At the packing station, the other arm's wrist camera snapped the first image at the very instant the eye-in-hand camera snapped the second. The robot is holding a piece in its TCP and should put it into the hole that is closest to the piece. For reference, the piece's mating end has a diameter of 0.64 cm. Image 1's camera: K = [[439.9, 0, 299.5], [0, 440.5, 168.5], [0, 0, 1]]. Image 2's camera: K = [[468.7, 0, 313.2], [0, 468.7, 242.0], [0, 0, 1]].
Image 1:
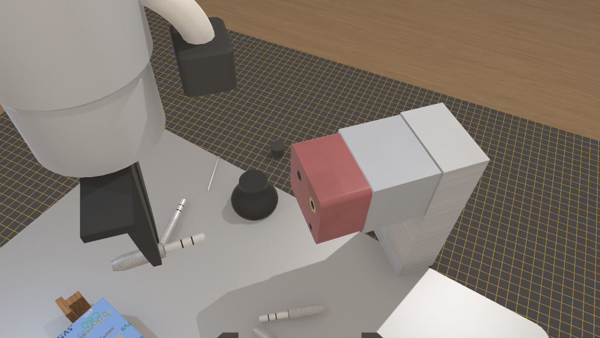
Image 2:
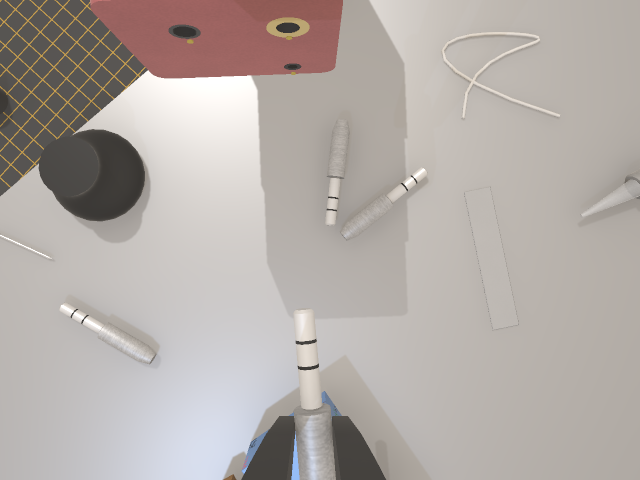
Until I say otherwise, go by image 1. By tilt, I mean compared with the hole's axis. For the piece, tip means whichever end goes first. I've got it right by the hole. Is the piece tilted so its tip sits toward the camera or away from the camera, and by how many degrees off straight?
Tip away from the camera, 2°
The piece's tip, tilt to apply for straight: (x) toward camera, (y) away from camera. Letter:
x
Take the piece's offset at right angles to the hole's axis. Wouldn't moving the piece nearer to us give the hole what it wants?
No
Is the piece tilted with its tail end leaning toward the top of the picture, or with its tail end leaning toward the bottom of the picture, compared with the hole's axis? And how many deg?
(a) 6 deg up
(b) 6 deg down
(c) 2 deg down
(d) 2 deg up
c
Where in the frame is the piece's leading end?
[205, 236]
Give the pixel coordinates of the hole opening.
[312, 204]
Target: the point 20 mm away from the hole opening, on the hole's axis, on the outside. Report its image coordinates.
[288, 211]
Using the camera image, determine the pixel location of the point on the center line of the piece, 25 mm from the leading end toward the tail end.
[170, 247]
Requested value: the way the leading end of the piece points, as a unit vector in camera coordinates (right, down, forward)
[0.92, -0.27, 0.27]
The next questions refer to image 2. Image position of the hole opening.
[287, 27]
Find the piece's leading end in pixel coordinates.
[303, 309]
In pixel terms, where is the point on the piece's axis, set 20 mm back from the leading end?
[309, 375]
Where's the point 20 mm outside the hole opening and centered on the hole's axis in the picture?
[290, 94]
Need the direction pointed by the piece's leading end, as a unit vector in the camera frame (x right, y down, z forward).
[-0.09, -1.00, 0.00]
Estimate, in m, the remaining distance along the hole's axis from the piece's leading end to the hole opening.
0.0845 m
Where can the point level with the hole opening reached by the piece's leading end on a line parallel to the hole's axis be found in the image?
[292, 27]
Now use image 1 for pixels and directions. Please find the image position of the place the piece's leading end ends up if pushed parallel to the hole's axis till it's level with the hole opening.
[313, 206]
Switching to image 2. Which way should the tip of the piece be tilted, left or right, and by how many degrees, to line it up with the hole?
Right, 3 degrees
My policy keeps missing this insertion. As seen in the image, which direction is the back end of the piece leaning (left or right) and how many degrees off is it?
Right, 3 degrees
